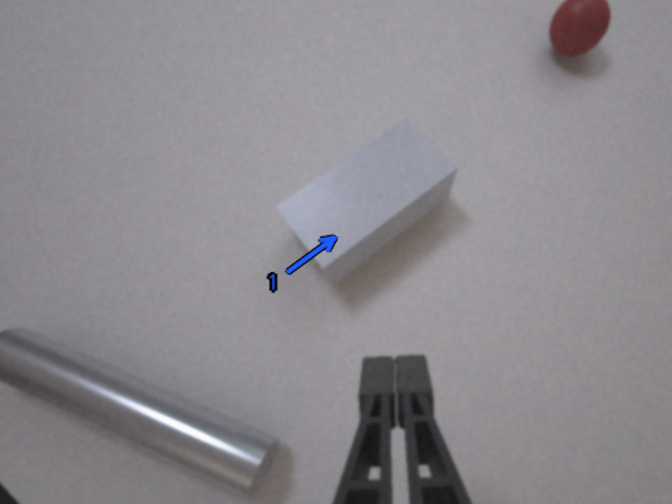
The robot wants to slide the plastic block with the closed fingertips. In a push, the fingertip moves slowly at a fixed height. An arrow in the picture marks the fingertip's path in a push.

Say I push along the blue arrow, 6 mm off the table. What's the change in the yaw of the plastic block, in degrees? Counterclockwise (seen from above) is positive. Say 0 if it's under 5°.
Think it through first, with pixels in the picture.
The push goes from (288, 271) to (334, 238).
In the picture, it goes mostly right.
The center of mass is at (369, 201). Projected to the push's height, it's at (371, 209).
The push's line passes through the center of mass.
Pushing right, through the center of mass, slides it with almost no turn.
Answer: 0
